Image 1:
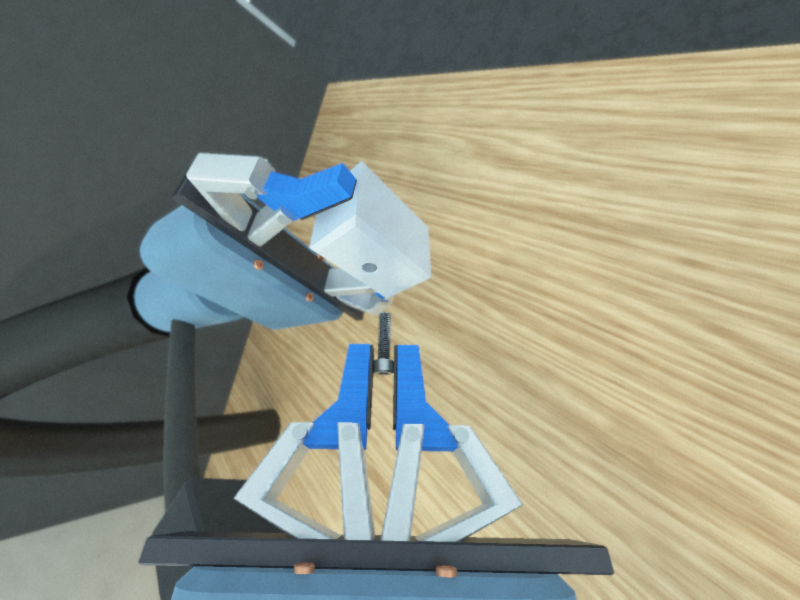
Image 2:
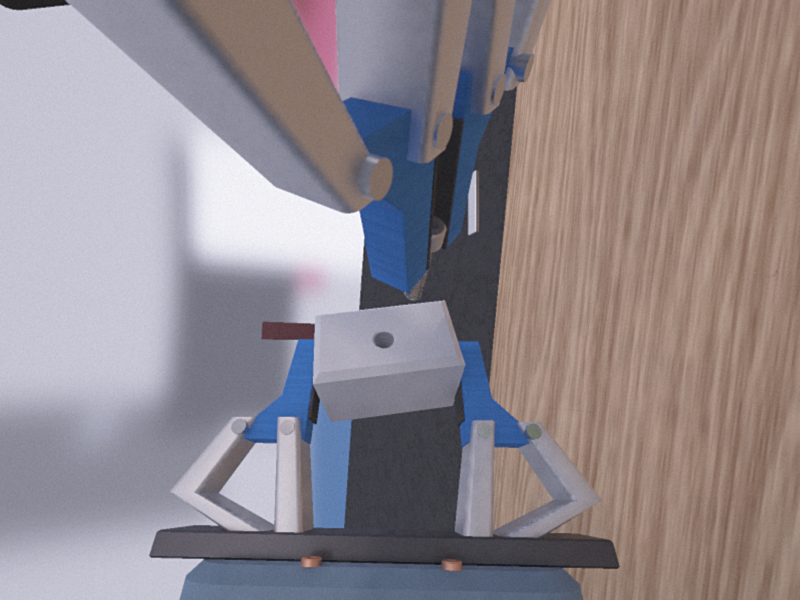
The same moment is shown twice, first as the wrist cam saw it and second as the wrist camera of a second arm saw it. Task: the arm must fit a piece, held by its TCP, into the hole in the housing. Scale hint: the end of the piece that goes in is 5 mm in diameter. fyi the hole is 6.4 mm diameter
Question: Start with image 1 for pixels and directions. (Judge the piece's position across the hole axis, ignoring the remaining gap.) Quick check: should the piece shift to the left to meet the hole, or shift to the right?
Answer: It should shift to the left.
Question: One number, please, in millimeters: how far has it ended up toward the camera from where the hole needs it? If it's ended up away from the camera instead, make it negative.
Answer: -6 mm
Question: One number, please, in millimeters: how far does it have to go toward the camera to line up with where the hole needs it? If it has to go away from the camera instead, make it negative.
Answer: +6 mm
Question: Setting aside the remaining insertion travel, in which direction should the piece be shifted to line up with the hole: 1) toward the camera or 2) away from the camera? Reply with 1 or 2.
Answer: 1
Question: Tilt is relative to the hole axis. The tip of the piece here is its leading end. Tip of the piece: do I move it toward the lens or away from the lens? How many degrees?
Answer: Away from the lens, 8°
